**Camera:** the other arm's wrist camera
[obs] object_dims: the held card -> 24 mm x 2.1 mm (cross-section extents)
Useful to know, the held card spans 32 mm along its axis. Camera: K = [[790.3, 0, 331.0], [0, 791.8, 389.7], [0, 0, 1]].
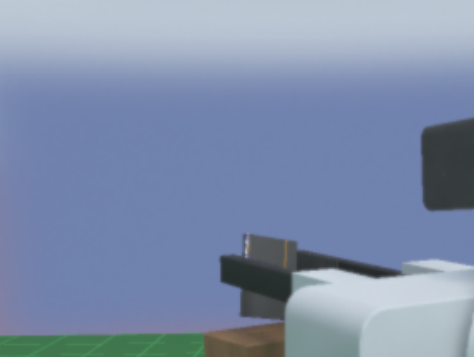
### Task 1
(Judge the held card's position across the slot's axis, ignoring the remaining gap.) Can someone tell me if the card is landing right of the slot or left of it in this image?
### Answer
It's landing left of it.
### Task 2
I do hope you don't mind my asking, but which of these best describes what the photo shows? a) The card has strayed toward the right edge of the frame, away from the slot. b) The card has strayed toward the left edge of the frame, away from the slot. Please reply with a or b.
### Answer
b
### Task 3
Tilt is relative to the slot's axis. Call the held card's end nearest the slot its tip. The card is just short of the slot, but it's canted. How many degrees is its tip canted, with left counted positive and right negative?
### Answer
+4°
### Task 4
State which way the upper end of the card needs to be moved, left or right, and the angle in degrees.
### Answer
Left, 4 degrees
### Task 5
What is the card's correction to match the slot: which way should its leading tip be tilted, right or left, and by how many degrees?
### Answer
Right, 4 degrees
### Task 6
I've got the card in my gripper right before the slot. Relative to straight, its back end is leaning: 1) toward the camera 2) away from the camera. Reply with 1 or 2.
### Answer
2
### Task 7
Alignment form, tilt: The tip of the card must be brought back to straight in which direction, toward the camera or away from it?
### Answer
The tip must be brought back 13° away from the camera.
